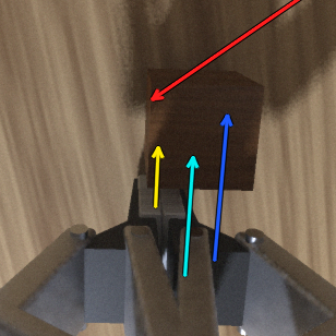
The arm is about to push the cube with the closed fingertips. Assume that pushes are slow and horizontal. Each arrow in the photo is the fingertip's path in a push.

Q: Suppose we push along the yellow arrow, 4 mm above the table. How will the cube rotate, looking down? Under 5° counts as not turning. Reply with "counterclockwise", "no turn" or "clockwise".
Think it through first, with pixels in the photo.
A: The push goes from (155, 206) to (158, 147).
In the photo, it goes mostly up.
The center of mass is at (195, 124). Projected to the push's height, it's at (190, 115).
The push's line passes left of the center of mass.
Pushing up, left of the center of mass, turns it clockwise.
Answer: clockwise
